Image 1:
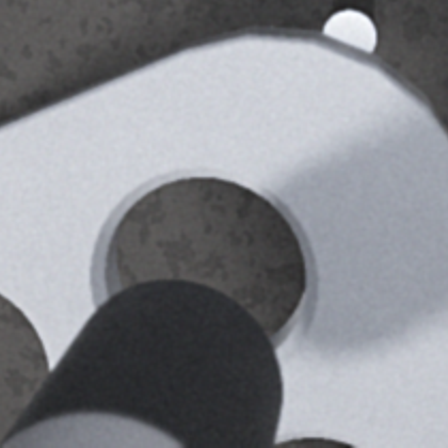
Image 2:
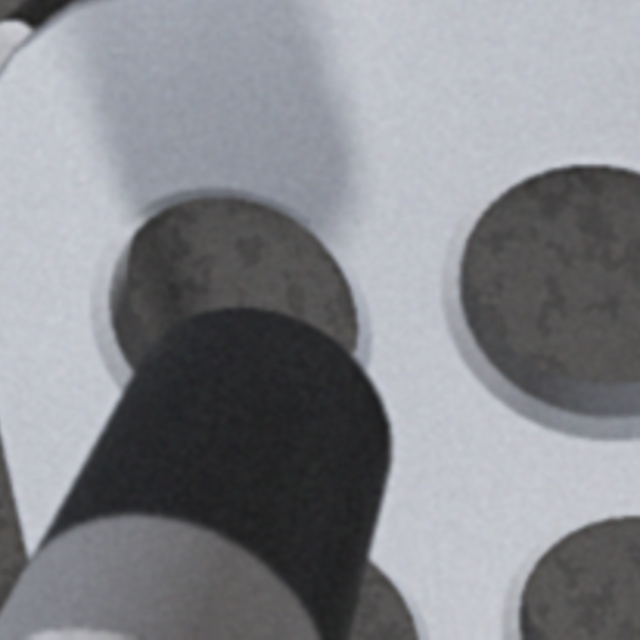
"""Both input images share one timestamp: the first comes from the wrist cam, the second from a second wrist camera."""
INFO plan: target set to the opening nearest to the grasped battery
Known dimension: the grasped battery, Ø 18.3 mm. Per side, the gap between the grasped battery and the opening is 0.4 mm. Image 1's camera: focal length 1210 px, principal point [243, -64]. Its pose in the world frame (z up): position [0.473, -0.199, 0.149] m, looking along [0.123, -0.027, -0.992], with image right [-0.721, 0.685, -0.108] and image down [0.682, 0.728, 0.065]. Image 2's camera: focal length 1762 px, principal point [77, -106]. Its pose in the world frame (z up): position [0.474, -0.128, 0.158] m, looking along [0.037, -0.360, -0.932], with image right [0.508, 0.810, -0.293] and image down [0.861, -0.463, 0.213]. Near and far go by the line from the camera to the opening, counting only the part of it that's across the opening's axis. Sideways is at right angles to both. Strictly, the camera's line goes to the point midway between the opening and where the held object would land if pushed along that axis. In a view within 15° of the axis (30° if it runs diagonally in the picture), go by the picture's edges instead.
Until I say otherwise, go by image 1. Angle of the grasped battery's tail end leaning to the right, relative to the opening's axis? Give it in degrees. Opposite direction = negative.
-2

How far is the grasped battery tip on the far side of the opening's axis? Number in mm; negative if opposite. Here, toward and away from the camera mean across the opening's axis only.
4.8

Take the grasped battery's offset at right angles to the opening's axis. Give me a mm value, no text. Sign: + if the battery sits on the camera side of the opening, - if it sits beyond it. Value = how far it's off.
-4.8
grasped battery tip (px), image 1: [175, 384]
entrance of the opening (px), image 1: [202, 281]
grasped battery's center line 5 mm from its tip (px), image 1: [163, 411]
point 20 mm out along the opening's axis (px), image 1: [165, 372]
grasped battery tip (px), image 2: [258, 428]
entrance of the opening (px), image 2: [227, 323]
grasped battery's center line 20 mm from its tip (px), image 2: [187, 609]
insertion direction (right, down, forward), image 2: [0.29, -0.21, 0.93]
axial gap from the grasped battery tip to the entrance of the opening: 11.3 mm
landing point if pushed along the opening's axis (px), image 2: [288, 352]
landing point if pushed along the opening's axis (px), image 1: [195, 332]
